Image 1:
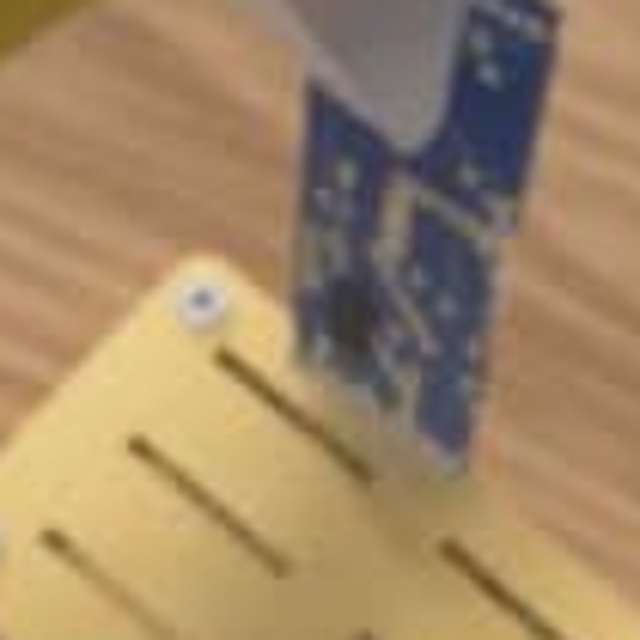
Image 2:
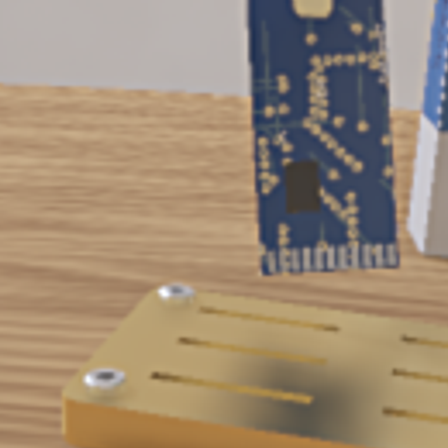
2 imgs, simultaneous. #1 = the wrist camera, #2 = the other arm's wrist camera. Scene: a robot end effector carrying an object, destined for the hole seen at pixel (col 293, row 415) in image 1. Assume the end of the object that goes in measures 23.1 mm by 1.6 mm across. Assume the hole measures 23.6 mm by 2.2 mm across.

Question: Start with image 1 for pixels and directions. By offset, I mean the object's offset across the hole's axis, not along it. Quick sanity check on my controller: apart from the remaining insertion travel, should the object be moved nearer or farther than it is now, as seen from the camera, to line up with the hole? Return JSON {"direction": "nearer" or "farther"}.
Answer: {"direction": "farther"}
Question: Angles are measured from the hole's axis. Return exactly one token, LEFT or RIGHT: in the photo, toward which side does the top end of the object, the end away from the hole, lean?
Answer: RIGHT
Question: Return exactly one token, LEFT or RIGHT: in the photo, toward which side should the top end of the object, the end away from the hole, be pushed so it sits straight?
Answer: LEFT
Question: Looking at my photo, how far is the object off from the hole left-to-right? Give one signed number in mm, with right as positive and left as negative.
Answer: +8.9 mm
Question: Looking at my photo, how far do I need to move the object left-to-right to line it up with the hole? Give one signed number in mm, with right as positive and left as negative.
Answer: -8.9 mm
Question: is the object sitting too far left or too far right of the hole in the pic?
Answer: too far right
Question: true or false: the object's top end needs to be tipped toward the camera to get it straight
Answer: true
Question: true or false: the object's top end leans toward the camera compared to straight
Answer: false
